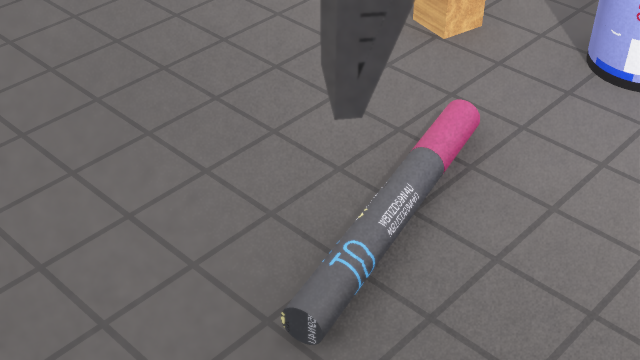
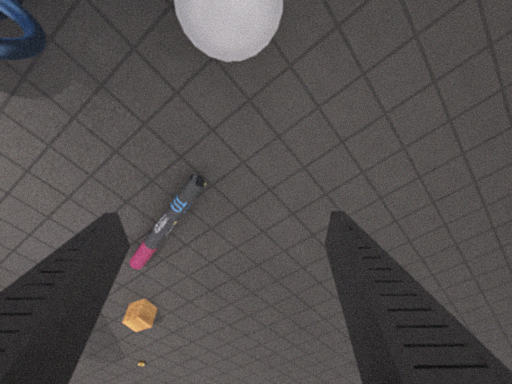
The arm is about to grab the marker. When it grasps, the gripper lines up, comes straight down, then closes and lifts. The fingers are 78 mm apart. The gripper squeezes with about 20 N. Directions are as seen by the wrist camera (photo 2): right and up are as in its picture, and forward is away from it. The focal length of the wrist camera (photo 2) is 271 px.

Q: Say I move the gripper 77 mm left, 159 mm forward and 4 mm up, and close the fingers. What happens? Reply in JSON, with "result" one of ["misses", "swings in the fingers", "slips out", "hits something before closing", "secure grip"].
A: {"result": "secure grip"}

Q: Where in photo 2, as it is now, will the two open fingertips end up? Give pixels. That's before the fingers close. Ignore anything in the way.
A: (124, 203) and (205, 202)

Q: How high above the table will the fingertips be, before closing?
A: 6 mm

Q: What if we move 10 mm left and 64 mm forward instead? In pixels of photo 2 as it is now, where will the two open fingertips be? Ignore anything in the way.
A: (158, 215) and (283, 214)

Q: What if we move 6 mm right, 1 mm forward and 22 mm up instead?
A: (142, 171) and (342, 170)
